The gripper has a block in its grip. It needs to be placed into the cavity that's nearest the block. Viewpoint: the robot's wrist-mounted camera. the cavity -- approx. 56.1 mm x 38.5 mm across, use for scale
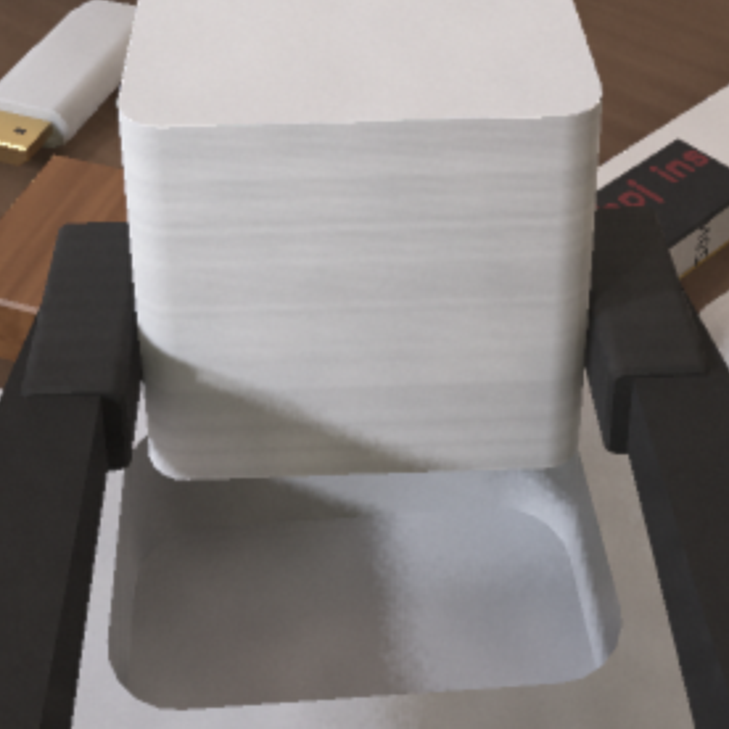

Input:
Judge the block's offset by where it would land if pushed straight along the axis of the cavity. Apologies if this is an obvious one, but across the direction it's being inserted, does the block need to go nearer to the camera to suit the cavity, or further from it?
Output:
nearer
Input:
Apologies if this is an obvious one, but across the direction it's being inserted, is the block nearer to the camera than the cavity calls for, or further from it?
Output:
further
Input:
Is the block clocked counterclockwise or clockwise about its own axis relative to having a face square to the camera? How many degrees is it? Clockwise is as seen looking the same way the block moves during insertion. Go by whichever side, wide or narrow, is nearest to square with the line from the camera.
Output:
2 deg counterclockwise
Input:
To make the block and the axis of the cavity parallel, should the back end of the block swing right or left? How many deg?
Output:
0 deg
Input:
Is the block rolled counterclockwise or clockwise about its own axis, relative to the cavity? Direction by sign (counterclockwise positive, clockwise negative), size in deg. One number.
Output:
-2
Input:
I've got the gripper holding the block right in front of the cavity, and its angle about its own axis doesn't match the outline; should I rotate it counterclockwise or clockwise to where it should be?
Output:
Rotate it 2° counterclockwise.
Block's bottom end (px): [361, 368]
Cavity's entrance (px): [358, 536]
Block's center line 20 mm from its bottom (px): [359, 233]
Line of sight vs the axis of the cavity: 40 deg
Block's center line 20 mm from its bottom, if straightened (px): [359, 233]
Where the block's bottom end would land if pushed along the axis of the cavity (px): [362, 460]
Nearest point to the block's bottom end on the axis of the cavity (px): [357, 441]
